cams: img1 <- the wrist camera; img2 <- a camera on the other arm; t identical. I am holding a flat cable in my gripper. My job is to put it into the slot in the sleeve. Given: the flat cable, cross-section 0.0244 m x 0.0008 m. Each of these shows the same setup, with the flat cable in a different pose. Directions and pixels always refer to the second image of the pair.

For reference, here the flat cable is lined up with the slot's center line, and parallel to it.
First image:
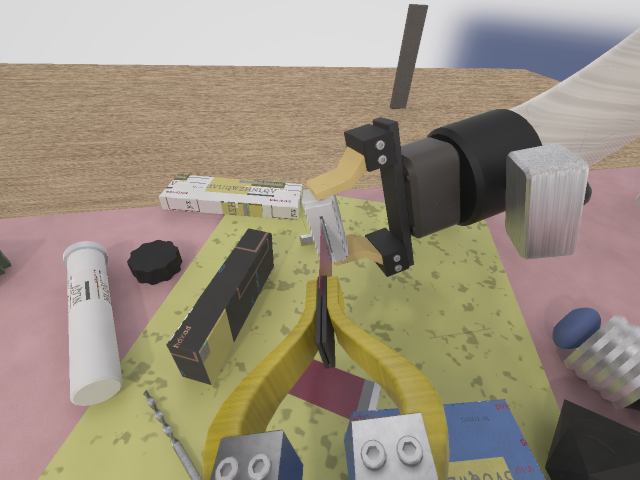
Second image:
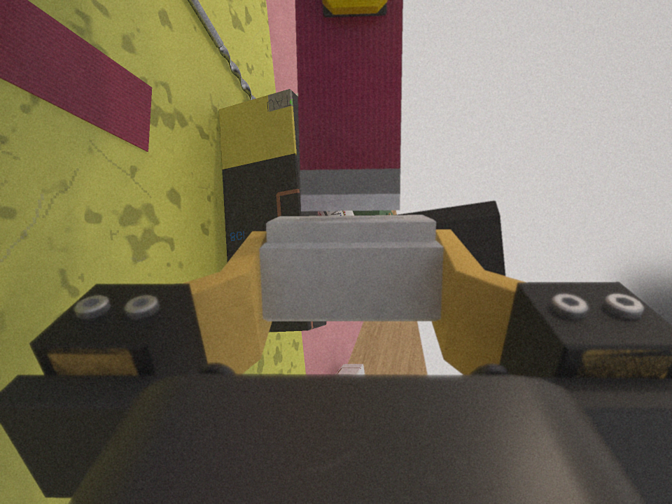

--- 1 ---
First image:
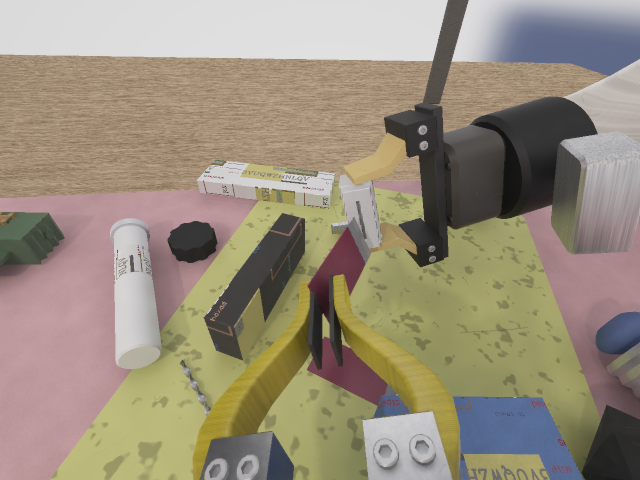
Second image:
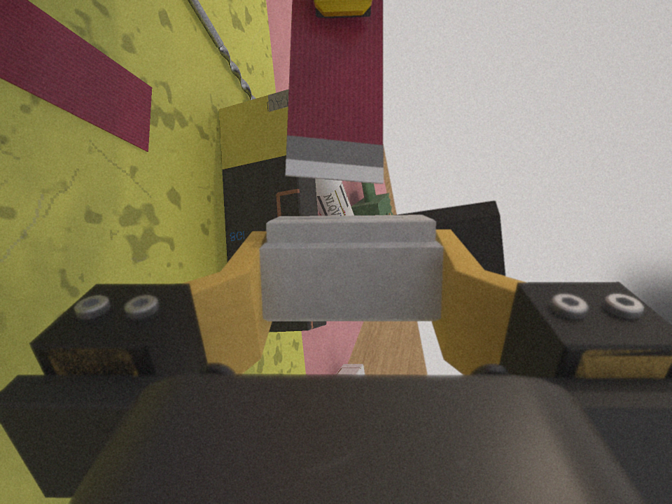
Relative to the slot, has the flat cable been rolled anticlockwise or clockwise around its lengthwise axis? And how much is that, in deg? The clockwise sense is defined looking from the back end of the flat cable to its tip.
anticlockwise, 13°

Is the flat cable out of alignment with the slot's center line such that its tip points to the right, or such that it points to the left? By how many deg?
left, 1°

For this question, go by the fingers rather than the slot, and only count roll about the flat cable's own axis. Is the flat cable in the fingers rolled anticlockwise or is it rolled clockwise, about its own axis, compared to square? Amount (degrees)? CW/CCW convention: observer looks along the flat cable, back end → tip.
anticlockwise, 13°

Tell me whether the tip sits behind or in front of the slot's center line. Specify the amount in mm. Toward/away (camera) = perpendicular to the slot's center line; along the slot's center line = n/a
behind, 0.4 mm

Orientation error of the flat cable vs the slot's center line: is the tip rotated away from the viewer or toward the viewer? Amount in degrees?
toward, 18°

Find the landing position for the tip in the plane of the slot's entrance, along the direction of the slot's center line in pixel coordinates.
(335, 218)

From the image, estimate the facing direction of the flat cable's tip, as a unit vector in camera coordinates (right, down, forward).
[-0.02, 0.99, -0.14]

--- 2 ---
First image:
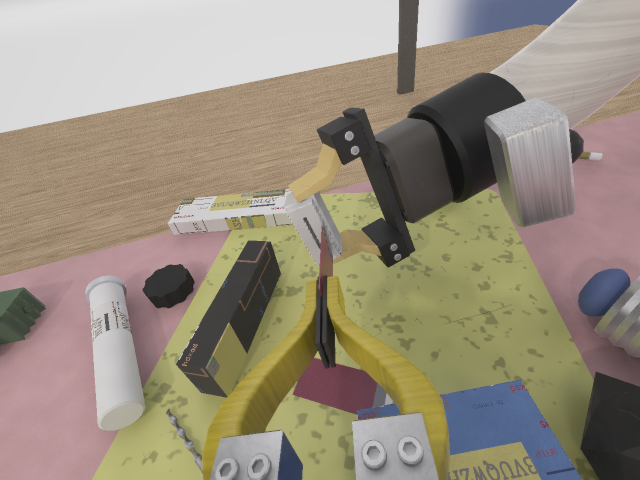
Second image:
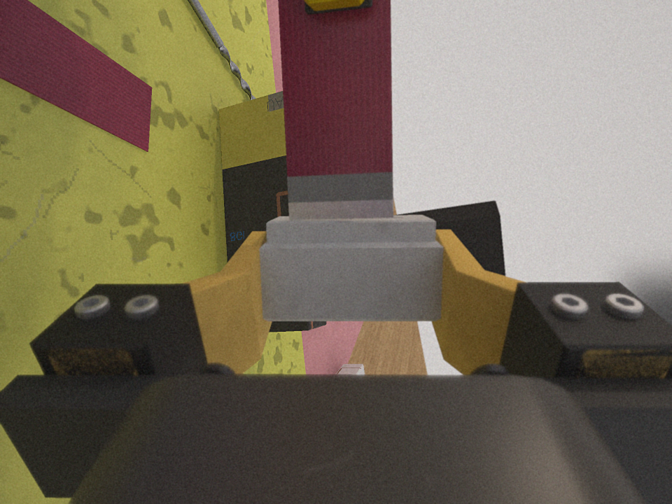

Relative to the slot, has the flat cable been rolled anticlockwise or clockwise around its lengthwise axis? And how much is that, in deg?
clockwise, 11°

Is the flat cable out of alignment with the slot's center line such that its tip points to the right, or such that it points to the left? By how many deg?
right, 1°

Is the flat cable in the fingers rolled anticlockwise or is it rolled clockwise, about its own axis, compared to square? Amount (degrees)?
0°

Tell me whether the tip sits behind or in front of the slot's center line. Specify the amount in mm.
in front, 7.1 mm

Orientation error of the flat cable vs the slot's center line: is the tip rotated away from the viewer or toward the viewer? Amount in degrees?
toward, 1°

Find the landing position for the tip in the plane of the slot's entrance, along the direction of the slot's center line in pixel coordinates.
(340, 220)

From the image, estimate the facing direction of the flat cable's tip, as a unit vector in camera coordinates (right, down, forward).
[0.03, 0.99, 0.15]

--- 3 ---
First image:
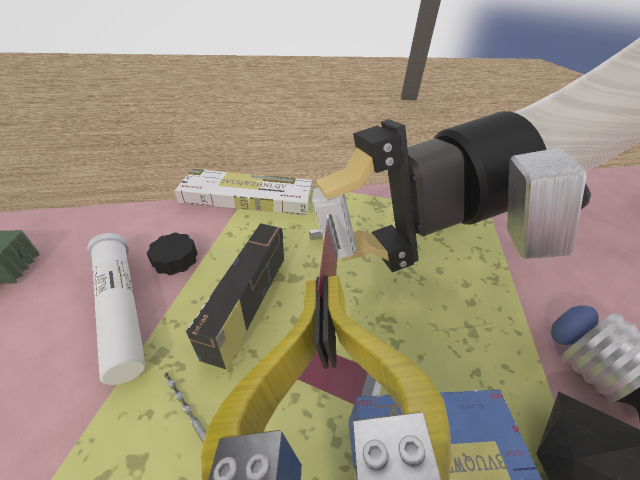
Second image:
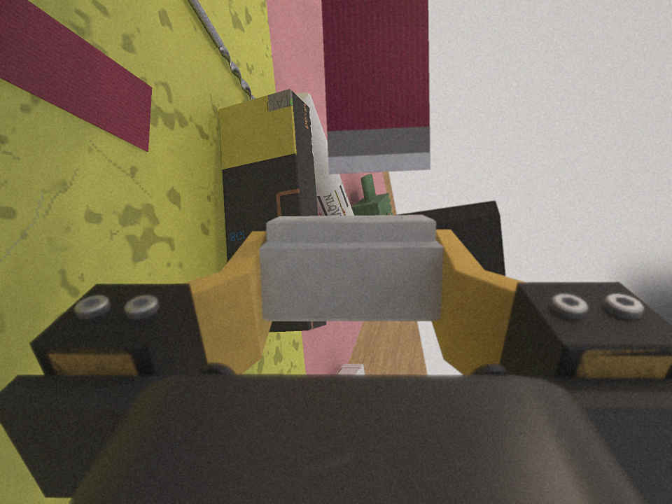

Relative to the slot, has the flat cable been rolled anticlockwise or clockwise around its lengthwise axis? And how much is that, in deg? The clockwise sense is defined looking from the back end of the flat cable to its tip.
0°

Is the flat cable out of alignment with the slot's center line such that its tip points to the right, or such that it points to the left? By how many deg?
right, 2°

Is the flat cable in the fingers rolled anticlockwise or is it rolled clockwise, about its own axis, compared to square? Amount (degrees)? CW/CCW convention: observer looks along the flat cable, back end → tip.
0°

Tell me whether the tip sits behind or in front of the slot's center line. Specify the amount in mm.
in front, 0.2 mm

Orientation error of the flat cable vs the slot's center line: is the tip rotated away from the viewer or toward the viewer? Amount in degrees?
toward, 3°

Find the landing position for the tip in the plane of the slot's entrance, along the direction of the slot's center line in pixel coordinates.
(378, 217)

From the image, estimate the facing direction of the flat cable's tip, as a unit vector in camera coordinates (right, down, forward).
[0.04, 0.99, 0.12]

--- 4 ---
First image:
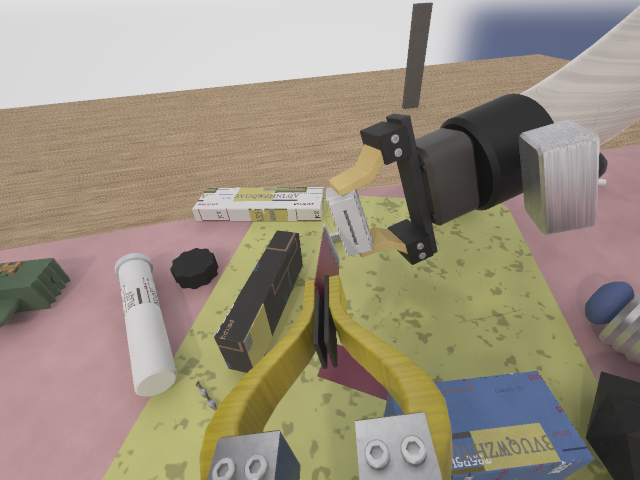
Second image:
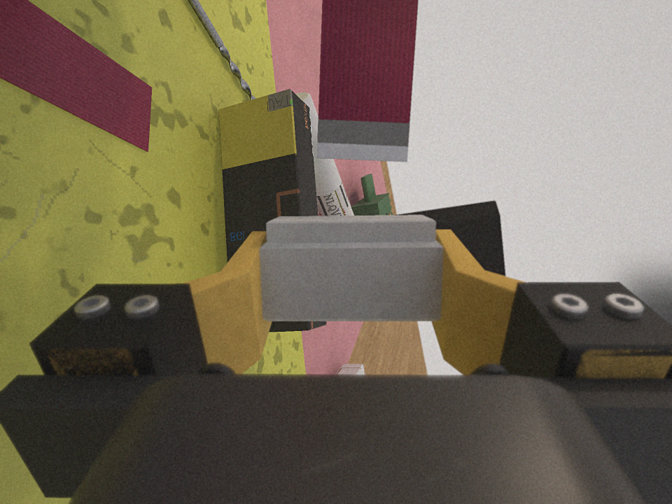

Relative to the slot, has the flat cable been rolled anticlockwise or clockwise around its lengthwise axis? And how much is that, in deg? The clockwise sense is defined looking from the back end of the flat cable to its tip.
anticlockwise, 1°

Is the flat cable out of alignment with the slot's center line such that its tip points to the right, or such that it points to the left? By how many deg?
left, 3°

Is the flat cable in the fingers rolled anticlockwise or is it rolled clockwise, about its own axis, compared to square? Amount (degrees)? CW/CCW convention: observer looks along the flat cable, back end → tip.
anticlockwise, 7°

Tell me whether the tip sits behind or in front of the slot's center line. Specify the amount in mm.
behind, 11.2 mm

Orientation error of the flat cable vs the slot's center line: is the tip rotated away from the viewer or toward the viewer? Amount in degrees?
toward, 2°

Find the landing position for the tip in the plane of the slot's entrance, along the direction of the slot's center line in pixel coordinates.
(362, 214)

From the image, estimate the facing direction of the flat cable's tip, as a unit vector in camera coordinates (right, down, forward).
[-0.04, 0.99, 0.15]

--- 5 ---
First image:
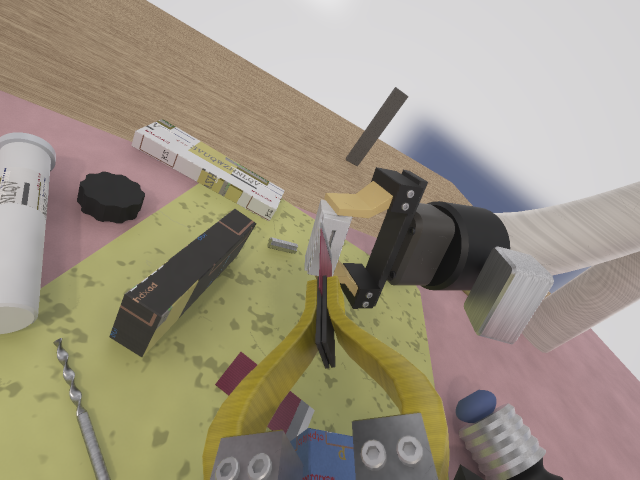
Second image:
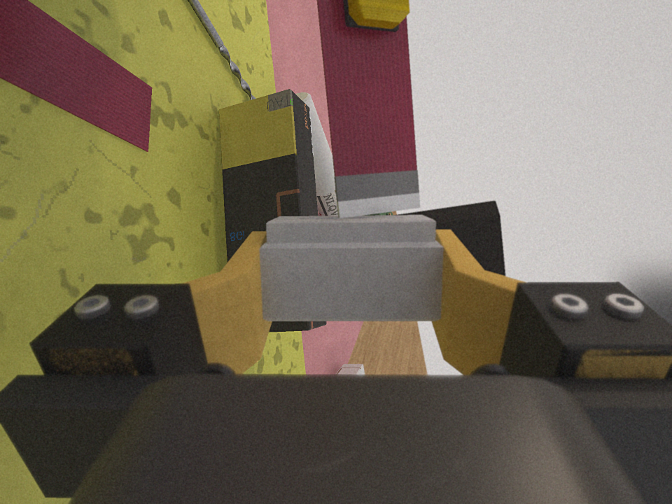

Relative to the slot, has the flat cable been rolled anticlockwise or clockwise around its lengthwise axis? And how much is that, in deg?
anticlockwise, 29°

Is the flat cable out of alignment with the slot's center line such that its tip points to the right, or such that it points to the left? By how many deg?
right, 5°

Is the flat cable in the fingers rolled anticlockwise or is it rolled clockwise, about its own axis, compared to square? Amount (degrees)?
0°

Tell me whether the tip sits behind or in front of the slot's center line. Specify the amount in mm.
behind, 3.6 mm

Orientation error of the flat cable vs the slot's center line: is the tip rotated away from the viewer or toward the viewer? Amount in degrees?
toward, 1°

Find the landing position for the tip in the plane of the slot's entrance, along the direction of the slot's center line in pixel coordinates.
(381, 216)

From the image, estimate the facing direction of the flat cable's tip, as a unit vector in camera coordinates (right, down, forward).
[0.10, 0.98, 0.14]
